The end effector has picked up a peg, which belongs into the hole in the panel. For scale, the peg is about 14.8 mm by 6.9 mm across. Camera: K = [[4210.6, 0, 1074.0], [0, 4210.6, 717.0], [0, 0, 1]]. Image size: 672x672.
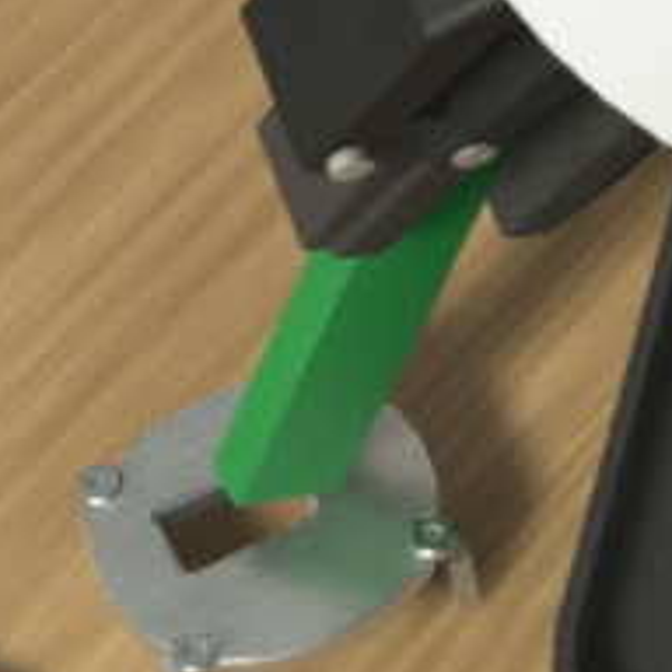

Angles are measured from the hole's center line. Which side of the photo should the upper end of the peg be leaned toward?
The left.
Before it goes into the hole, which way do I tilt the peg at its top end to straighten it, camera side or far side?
Camera side
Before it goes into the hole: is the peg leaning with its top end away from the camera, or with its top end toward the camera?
away
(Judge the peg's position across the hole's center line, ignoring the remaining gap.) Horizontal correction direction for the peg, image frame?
left
